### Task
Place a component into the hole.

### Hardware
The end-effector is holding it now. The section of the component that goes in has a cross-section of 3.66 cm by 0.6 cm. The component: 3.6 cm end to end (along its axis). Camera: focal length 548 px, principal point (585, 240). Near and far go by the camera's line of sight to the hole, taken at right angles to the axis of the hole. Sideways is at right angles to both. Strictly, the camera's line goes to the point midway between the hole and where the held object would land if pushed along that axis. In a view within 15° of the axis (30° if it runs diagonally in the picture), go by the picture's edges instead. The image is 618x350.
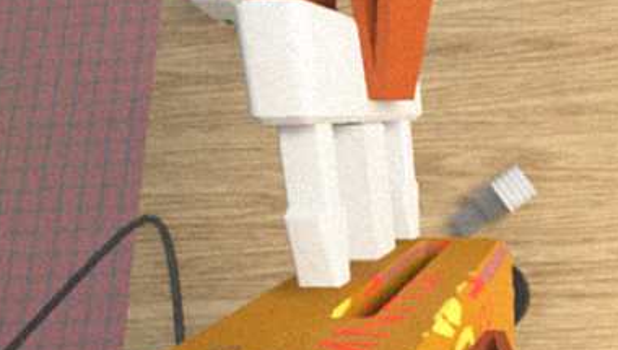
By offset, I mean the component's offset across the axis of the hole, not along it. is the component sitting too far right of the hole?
no

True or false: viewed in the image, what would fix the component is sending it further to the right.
True

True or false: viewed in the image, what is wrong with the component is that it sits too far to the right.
False

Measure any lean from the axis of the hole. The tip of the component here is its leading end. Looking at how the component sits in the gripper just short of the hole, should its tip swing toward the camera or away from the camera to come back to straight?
Its tip should swing 3° away from the camera.

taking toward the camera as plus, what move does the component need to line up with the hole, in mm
+2.3 mm
